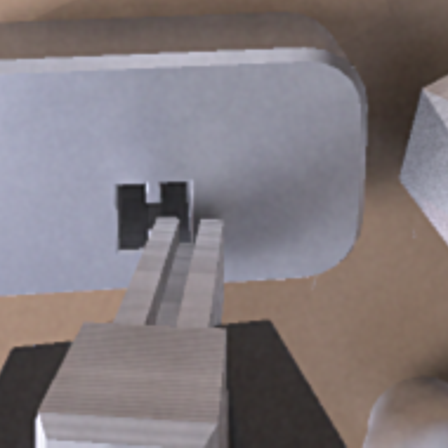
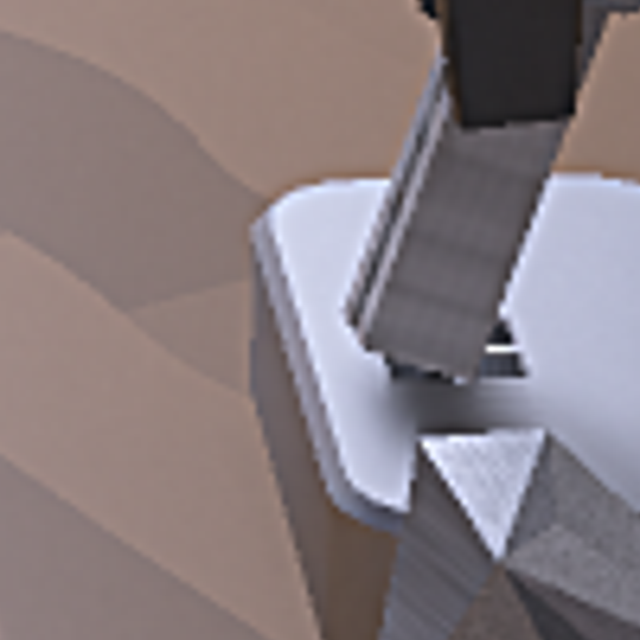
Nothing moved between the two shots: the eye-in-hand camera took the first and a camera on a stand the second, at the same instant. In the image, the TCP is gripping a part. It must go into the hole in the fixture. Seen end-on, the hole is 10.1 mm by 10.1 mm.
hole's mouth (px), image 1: (154, 217)
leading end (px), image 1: (190, 254)
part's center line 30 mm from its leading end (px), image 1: (155, 399)
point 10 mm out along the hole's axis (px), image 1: (154, 275)
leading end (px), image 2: (406, 350)
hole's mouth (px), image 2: (450, 349)
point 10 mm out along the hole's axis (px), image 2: (455, 227)
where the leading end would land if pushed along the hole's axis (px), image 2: (405, 377)
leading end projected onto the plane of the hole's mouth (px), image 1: (189, 242)
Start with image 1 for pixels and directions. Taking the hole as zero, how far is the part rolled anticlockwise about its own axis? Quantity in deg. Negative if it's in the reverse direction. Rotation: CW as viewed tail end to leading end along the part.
0
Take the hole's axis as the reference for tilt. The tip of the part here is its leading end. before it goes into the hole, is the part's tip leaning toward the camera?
no
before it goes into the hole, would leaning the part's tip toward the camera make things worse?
no
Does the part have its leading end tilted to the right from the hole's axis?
yes
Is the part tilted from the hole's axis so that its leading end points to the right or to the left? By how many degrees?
right, 8°
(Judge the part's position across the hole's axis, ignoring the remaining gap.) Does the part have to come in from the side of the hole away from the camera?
Yes
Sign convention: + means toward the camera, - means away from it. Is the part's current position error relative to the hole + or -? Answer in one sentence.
The error is -.
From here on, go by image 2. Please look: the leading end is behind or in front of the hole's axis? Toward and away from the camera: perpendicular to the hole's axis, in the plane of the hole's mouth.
in front
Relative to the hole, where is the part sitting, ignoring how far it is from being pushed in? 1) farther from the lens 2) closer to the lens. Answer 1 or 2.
2
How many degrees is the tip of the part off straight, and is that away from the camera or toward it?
12°, toward the camera
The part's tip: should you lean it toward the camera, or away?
away
